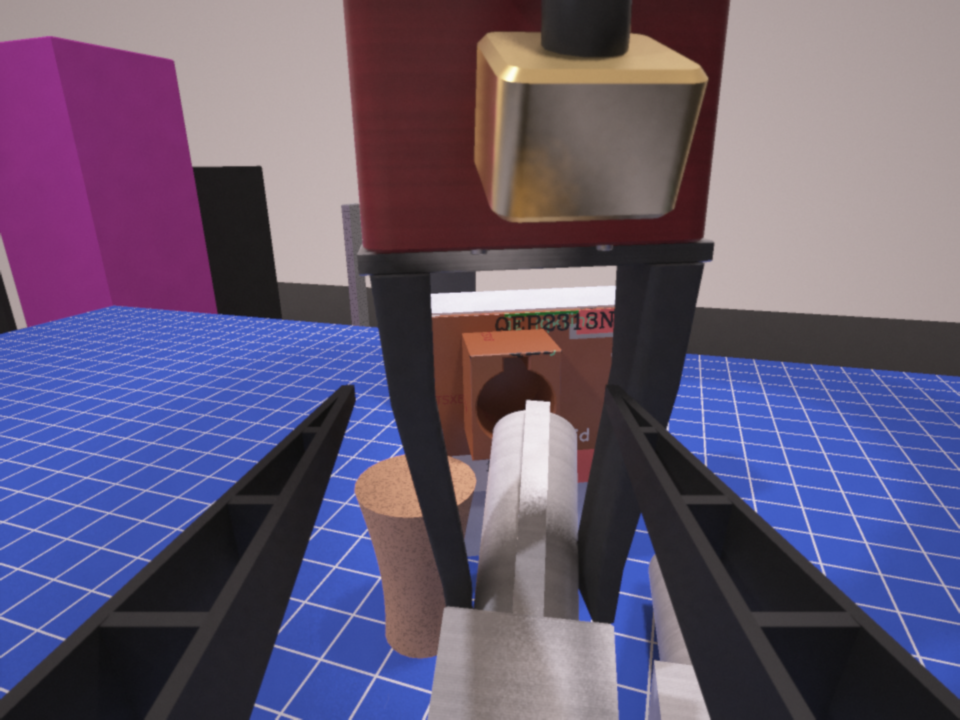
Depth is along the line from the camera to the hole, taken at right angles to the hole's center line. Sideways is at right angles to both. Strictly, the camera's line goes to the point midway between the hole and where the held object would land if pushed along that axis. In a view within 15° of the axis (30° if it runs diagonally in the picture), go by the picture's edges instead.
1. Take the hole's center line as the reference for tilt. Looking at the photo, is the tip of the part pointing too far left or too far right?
It's pointing too far right.

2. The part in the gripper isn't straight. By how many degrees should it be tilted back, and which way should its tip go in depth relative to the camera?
20°, tip away from the camera

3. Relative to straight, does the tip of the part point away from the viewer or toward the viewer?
toward

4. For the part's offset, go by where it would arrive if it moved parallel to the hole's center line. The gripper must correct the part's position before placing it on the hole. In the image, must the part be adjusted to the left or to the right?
To the left

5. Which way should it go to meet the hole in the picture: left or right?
Left
